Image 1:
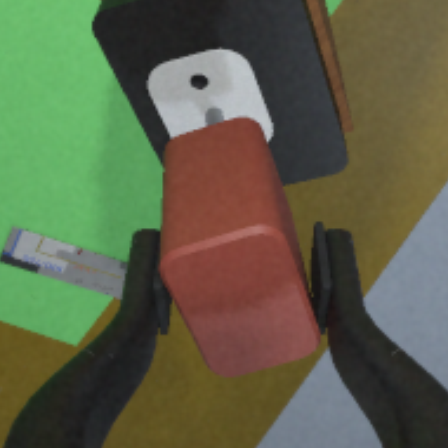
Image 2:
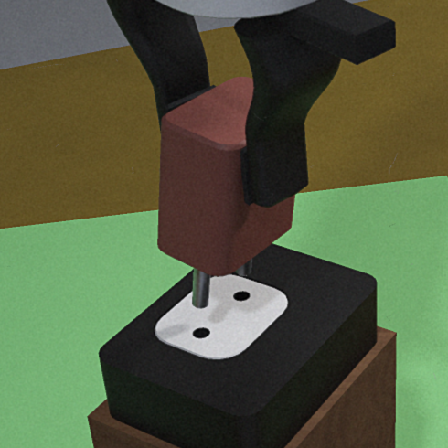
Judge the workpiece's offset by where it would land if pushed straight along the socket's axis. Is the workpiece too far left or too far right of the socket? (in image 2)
right

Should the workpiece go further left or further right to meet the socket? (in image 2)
left

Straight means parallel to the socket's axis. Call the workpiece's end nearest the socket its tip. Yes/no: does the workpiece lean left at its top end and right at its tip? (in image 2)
no

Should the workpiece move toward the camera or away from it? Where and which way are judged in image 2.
away

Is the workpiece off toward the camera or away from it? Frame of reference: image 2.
toward

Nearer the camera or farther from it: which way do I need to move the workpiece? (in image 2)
Farther from it.

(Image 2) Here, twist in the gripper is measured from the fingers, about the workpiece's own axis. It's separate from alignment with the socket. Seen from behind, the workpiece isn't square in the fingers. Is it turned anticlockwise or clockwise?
anticlockwise

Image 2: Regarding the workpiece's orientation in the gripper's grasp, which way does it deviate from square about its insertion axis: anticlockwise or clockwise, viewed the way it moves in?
Anticlockwise
